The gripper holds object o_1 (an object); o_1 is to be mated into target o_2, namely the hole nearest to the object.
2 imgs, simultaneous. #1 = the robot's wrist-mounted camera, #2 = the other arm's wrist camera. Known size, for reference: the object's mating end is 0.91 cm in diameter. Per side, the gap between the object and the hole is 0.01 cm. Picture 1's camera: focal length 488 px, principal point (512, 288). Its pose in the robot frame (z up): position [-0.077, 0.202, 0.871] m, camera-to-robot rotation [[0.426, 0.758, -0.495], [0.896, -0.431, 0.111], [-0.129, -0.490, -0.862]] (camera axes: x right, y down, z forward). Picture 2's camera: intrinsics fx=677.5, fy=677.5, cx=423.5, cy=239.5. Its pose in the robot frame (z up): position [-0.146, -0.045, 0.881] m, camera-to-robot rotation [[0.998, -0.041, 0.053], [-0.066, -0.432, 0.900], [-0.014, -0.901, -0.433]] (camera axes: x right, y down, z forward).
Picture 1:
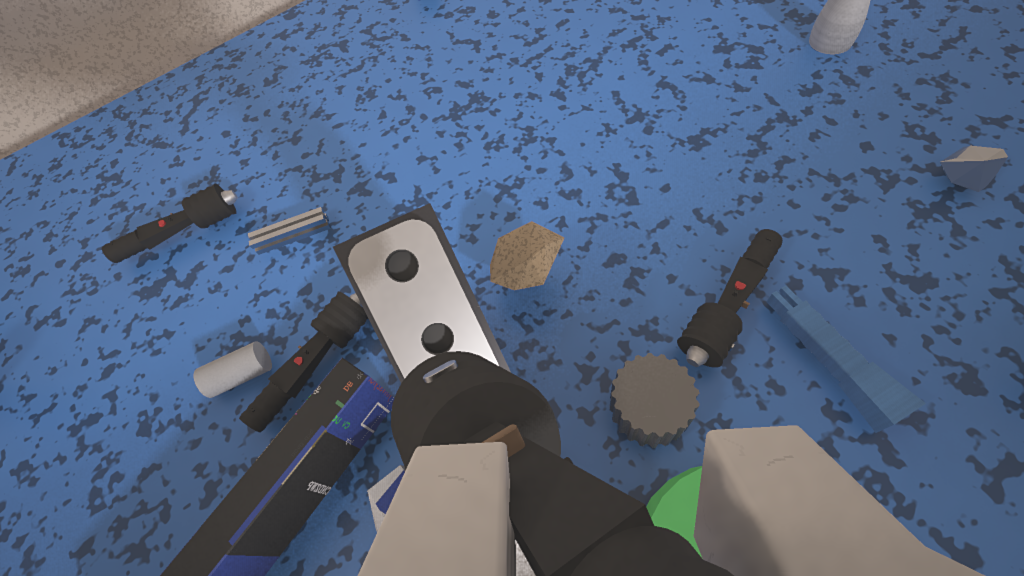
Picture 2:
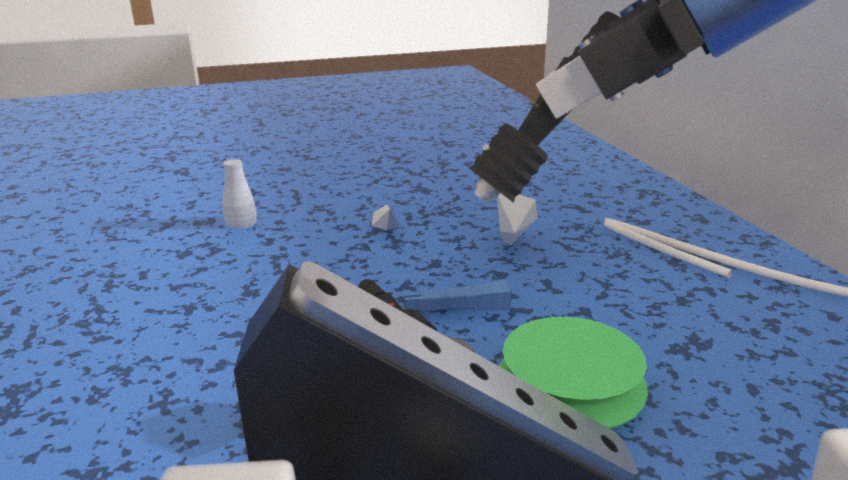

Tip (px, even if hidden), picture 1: (446, 404)
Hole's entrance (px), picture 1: (437, 339)
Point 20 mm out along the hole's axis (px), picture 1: (437, 350)
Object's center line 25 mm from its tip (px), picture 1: (486, 449)
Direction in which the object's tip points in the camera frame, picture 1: [-0.34, -0.03, 0.94]
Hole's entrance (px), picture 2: (380, 316)
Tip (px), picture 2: (480, 198)
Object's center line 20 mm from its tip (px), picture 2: (513, 156)
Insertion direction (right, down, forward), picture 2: [-0.57, 0.75, 0.32]
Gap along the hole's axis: 64.0 mm
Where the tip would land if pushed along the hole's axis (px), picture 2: (386, 319)
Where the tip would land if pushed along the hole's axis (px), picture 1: (443, 346)

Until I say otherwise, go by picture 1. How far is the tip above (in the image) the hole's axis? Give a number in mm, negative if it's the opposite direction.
-2.5

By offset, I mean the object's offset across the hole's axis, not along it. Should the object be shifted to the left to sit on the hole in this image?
Yes

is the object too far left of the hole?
no

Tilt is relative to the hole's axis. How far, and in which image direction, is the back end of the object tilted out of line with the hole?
12° to the right

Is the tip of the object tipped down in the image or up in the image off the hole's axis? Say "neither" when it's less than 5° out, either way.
neither

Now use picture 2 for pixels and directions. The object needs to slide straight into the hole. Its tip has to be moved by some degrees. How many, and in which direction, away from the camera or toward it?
12 degrees, away from the camera.
